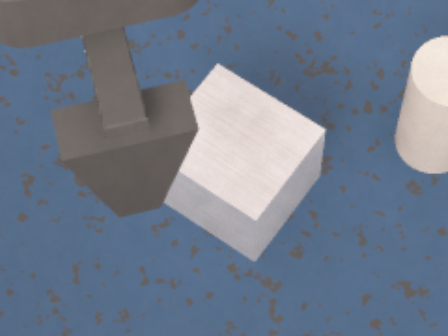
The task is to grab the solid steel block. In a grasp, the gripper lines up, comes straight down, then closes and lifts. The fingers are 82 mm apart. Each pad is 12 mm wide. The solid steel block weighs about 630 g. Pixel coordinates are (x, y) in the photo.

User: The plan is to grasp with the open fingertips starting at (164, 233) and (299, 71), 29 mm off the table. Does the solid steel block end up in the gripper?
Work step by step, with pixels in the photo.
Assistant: Way in: clear.
The fingers overlap it by 10 mm from their tips.
Width at the pads: 43 mm
Once gripped, the pads press on it head-on.
Weight: about 630 g
Center of mass: (236, 163), 1 mm horizontally from the middle of where it's gripped
The pads can hold that.
Answer: Yes
